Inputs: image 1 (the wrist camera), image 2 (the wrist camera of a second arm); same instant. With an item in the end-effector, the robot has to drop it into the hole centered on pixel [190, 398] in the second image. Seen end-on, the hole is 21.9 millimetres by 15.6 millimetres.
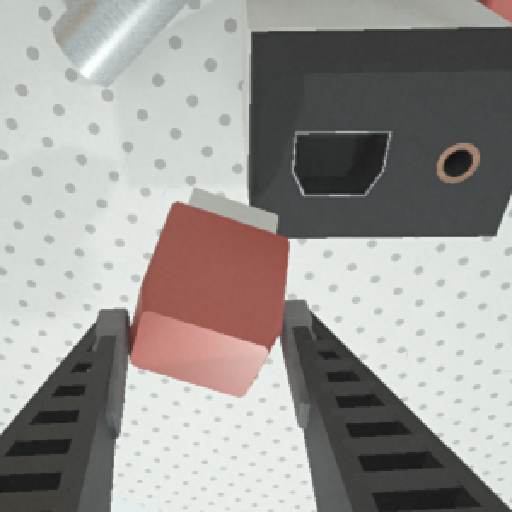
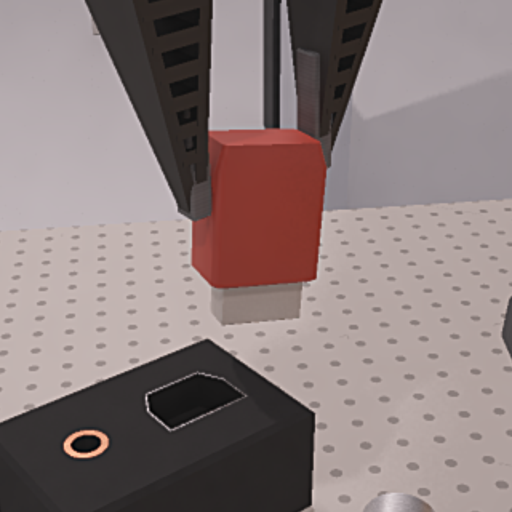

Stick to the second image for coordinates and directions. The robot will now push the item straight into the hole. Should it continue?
No. Swing the item's tail end 4.0 deg to the left and 7.9 deg toward the viewer, pivoting on its tip. Twist it 17.4 deg anticlockwise, as seen from its tail end. Shift the item 15.8 mm to the left and 24.7 mm toward the viewer. Then slide it straight in.
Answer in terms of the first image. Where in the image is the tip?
(228, 225)
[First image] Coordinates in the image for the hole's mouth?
(338, 165)
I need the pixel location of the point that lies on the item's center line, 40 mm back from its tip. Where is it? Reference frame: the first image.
(200, 340)
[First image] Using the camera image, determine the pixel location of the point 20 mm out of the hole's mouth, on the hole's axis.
(352, 204)
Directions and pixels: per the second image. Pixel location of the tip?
(250, 311)
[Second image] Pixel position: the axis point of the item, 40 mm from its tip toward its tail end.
(260, 156)
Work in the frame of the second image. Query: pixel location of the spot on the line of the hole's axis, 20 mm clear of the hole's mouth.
(186, 327)
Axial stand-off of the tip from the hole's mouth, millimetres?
9.5 mm
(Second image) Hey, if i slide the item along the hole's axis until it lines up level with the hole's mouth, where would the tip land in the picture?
(251, 342)
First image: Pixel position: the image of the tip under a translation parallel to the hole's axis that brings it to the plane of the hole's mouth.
(227, 206)
